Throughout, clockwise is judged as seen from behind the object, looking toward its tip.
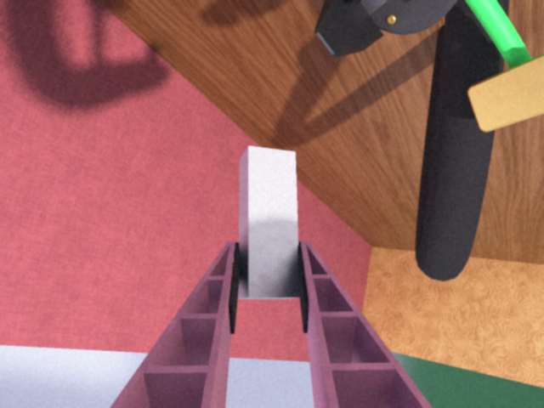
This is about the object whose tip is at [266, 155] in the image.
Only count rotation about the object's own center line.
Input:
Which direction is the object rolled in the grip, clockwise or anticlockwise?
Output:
clockwise
